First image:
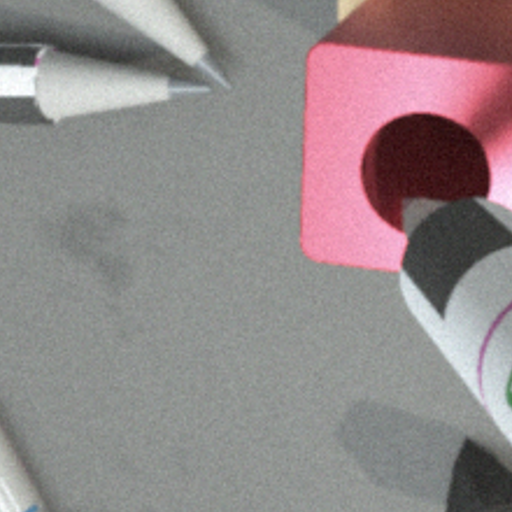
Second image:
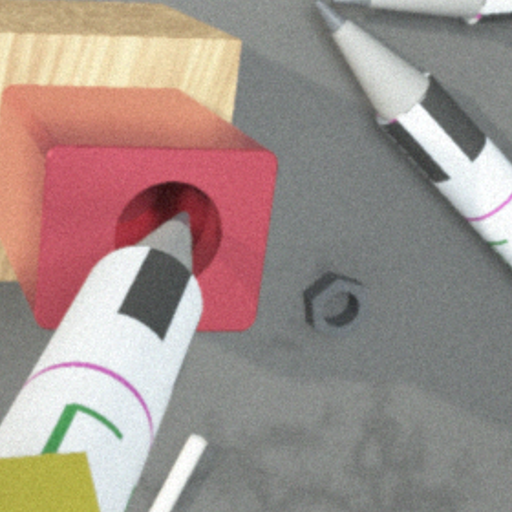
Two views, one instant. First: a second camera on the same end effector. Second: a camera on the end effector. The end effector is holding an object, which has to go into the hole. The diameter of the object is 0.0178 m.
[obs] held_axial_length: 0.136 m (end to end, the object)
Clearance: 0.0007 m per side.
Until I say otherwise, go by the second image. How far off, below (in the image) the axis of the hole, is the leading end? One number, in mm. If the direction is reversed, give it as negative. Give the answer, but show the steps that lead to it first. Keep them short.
Leading end at [183, 216], hole at [168, 235]
Gap along the axis ≈ 1.6 mm
Pushed straight in, it lands at [181, 214]
Its miss has a component of 21.1 px toward the top of the picture
Scale that way ≈ 5.66 px/mm
Offset = 21.1 / 5.66 = 3.7 mm
So: -3.7
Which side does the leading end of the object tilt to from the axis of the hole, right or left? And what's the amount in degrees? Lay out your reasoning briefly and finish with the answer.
Leading end at [183, 216]
50 mm back along its center line: [124, 338]
If it were straight, that would be at [272, 308]
The difference has a component of 137.4 px left
At about 7.03 px/mm, that's 137.4 / 7.03 = 19.5 mm
Its tail end leans asin(19.5 / 50) = 23° that way, so its leading end points right
So: 23° right
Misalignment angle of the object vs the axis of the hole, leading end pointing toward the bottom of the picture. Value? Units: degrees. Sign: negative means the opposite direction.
-6
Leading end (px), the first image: [408, 203]
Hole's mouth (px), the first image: [425, 176]
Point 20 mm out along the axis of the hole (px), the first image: [397, 221]
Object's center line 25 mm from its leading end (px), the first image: [448, 245]
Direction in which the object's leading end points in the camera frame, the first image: [-0.31, -0.27, 0.91]
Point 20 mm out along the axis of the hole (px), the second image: [197, 268]
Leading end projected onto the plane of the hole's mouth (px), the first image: [410, 200]
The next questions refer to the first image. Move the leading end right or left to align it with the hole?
Right
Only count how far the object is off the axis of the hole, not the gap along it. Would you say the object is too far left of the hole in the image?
Yes
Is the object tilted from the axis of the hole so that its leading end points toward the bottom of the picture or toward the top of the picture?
Down
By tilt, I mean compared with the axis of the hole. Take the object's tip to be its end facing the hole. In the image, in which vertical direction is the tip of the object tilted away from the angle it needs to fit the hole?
Down
